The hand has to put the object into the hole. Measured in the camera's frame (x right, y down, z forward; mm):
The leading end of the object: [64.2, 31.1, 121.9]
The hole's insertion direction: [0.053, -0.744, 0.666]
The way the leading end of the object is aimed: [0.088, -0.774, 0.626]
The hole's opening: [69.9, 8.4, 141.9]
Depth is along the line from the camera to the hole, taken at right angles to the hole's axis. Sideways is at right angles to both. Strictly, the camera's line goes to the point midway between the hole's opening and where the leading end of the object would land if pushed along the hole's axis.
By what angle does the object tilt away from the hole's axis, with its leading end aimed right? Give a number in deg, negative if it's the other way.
3
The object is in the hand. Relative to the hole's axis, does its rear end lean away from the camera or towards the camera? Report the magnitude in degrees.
away, 1°
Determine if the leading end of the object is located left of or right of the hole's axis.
left
